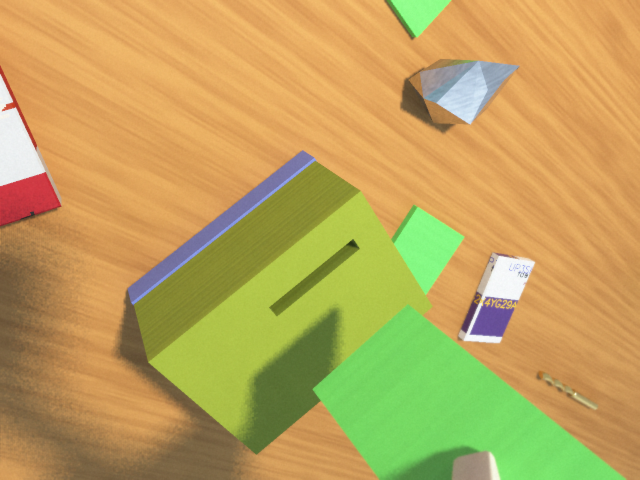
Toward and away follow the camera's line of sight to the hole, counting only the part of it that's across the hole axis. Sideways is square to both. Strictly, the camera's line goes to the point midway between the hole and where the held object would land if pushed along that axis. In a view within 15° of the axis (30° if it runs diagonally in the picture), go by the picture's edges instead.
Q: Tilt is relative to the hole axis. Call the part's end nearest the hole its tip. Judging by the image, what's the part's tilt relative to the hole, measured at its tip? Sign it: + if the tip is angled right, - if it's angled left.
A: -2.5°
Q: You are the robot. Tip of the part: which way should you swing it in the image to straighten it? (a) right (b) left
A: a
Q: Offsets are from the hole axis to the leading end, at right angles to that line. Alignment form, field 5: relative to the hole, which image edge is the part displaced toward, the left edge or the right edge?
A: Left edge
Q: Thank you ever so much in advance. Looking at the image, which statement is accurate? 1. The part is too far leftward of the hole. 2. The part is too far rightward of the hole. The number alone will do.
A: 1
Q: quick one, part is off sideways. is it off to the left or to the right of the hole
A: to the left
